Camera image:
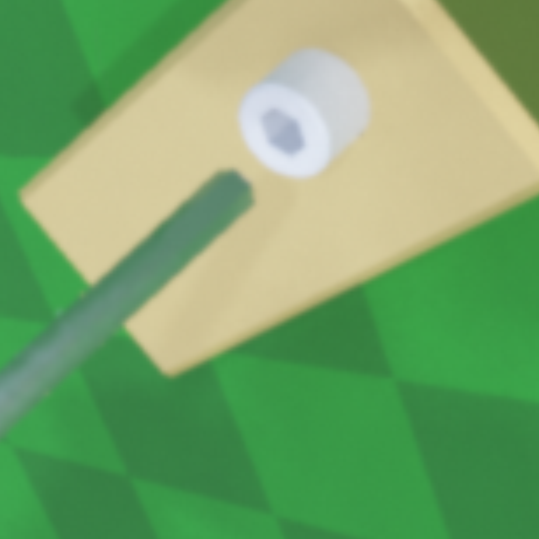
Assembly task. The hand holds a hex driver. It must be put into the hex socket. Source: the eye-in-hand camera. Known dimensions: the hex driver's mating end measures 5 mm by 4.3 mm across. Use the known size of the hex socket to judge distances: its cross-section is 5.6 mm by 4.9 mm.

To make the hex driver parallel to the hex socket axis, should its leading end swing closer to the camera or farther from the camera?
Farther

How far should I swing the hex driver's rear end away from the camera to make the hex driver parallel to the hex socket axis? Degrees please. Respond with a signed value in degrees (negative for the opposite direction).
-6

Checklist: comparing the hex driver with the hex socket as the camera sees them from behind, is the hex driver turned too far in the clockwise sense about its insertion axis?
Yes

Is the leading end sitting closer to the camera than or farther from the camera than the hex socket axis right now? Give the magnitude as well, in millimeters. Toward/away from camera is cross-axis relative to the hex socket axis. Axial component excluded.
0.2 mm closer

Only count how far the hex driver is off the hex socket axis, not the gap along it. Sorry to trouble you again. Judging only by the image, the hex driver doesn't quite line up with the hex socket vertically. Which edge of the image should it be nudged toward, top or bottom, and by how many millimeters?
Top, 1.1 mm

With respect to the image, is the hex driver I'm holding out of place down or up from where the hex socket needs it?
down

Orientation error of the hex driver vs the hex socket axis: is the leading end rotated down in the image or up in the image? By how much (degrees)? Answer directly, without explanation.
1 degree up
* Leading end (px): [238, 185]
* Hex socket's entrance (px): [280, 133]
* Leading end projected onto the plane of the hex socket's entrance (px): [289, 140]
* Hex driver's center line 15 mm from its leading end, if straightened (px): [129, 280]
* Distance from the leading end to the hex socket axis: 1.1 mm
